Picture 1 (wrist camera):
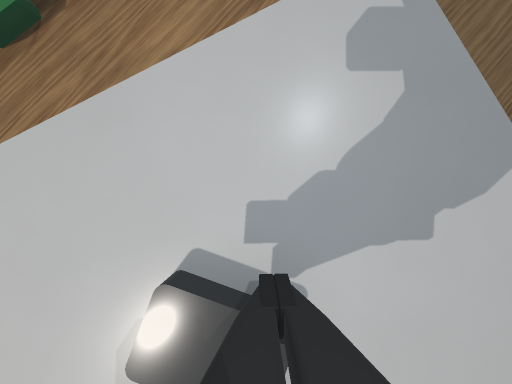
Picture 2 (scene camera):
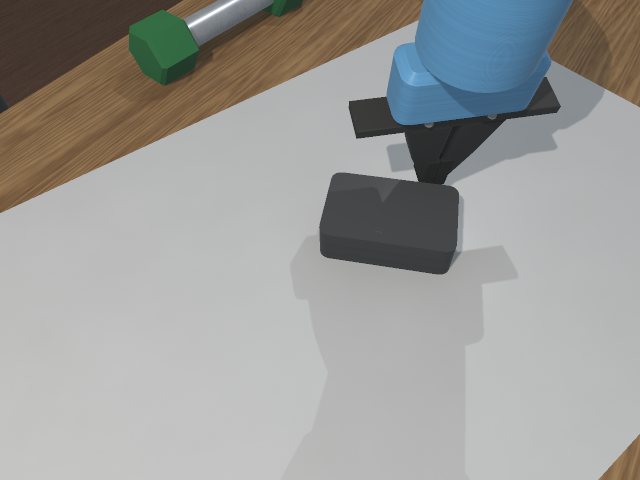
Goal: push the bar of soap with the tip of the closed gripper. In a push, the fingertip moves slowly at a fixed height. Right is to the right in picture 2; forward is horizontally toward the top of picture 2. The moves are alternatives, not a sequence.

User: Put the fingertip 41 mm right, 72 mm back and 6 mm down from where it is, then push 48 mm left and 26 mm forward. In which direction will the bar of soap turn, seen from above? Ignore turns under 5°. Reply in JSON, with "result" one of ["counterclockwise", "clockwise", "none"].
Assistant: {"result": "none"}

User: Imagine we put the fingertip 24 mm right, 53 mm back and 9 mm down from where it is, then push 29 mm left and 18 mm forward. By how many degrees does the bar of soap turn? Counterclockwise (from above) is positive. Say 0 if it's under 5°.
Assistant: 8

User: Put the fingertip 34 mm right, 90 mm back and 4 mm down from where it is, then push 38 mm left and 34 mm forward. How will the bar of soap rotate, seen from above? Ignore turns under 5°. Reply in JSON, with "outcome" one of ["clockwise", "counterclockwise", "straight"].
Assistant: {"outcome": "straight"}
